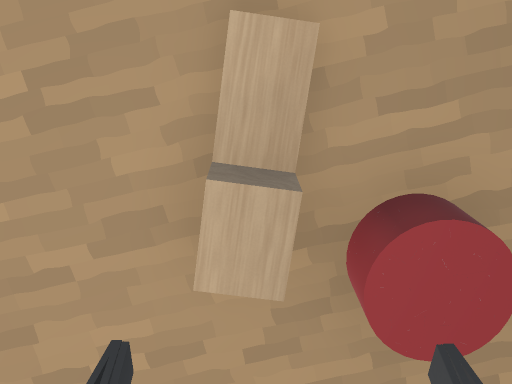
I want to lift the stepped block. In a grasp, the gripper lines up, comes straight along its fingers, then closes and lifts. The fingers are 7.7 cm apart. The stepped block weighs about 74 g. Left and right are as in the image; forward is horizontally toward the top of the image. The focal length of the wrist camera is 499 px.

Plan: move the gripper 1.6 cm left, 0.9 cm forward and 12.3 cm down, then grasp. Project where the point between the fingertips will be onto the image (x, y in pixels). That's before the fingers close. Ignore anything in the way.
(234, 194)

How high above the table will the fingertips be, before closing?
0.8 cm

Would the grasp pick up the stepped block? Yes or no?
Yes
